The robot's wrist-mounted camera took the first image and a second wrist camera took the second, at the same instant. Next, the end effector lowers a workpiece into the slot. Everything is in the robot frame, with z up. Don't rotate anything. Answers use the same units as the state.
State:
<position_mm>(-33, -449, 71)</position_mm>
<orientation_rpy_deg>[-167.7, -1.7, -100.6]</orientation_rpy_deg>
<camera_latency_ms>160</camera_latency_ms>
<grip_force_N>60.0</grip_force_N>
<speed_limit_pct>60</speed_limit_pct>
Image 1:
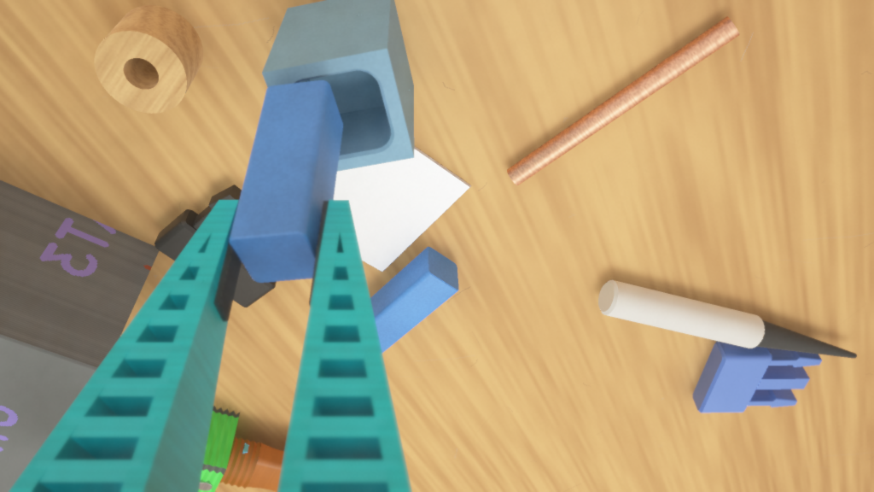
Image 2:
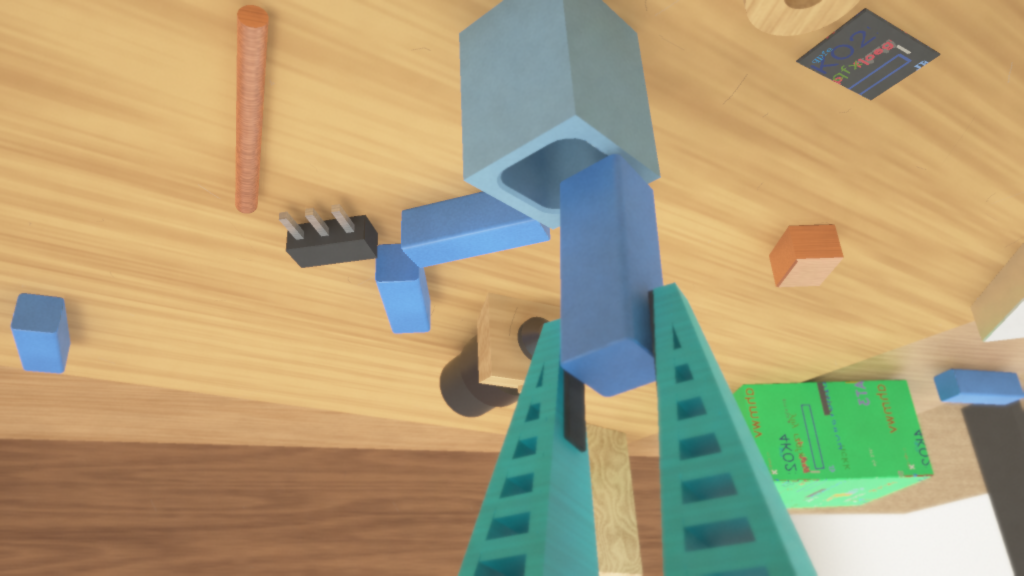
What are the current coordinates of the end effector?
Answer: (-33, -449, 71)

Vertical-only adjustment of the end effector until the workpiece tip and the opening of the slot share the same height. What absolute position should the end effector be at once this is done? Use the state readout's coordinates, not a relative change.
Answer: (-33, -449, 68)
